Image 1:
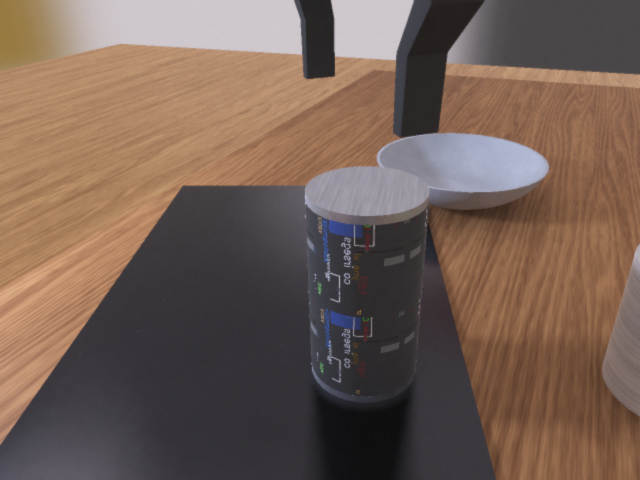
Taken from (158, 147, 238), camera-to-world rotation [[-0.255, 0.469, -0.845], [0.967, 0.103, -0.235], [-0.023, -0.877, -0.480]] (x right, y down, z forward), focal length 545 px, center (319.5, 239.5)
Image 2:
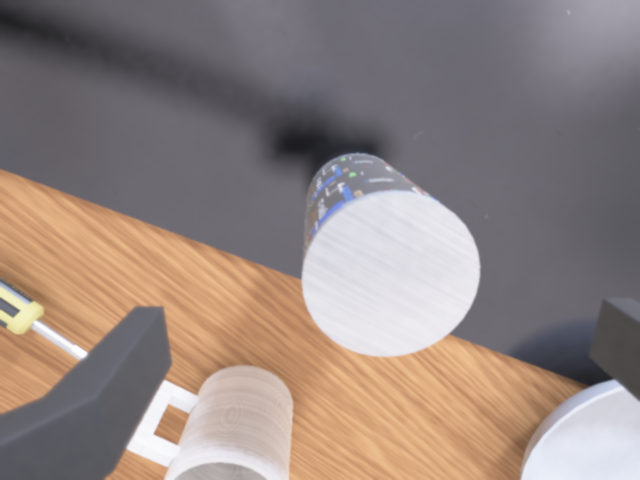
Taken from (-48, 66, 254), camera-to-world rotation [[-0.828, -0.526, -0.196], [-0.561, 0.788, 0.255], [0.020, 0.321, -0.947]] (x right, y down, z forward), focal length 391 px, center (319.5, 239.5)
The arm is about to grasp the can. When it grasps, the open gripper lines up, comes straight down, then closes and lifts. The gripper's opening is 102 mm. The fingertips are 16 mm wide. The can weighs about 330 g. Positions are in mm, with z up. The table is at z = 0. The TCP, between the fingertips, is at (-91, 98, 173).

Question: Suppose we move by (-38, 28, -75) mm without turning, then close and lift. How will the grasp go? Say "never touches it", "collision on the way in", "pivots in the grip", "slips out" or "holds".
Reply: slips out
